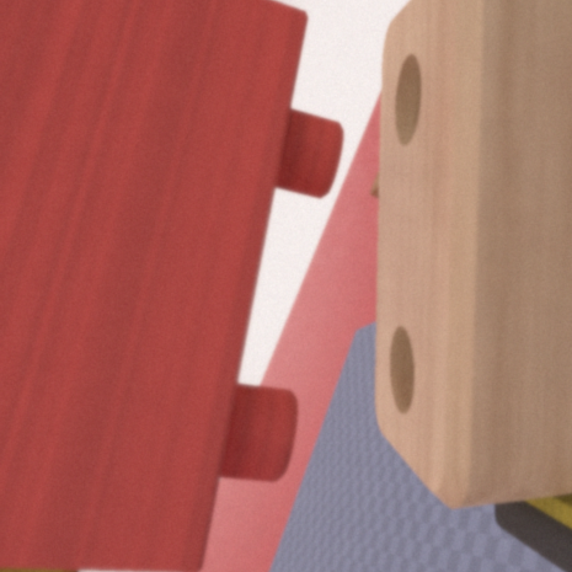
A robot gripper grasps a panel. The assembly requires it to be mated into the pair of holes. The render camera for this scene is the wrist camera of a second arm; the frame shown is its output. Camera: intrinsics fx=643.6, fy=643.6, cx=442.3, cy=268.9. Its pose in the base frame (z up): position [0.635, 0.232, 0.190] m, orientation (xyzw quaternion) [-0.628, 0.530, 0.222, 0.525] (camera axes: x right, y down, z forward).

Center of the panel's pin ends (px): (312,290)
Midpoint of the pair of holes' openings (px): (404,236)
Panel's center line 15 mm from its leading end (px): (159,260)
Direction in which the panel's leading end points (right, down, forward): [0.92, 0.20, 0.35]
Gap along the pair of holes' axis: 10.0 mm
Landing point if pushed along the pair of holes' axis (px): (404,289)
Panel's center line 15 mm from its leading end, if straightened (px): (156,291)
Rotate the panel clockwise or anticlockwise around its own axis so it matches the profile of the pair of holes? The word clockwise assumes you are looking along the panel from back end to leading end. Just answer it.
Clockwise
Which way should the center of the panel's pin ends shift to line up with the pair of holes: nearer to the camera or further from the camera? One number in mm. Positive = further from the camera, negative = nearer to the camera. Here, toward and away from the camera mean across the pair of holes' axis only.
0.2
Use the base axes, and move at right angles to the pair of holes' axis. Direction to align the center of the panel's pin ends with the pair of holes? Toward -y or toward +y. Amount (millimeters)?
0.5 mm -y
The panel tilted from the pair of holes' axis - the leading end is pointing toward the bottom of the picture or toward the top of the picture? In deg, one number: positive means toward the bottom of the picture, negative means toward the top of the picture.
11
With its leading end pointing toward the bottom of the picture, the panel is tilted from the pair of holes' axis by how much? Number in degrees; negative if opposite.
11
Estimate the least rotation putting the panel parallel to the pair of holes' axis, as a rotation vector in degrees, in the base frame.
[-2, -11, 0]
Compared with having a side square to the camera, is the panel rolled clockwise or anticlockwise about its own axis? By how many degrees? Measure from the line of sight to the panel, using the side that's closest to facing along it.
13 degrees anticlockwise
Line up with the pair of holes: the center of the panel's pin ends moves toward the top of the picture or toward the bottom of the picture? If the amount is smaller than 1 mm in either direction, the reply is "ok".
Up
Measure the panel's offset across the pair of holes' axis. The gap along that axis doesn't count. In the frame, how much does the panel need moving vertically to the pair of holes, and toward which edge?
5.9 mm, toward the top edge
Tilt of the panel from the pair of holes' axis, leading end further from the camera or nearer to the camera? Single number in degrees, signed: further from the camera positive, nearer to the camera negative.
1
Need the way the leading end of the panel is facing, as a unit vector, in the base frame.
[0.23, -0.06, -0.97]
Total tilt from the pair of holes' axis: 11 degrees
